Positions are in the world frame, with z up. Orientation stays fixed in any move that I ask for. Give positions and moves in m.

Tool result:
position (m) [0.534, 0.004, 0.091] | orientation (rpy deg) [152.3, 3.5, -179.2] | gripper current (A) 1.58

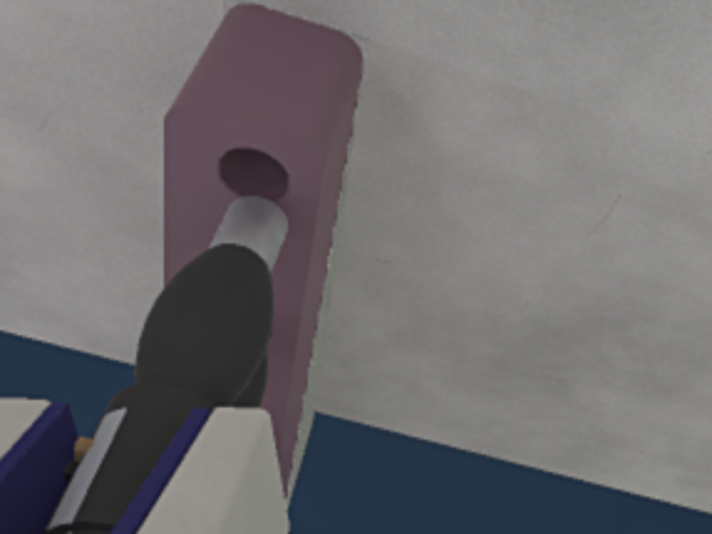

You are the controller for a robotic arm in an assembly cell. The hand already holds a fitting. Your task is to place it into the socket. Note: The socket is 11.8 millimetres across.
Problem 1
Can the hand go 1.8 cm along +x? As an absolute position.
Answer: [0.552, 0.004, 0.091]
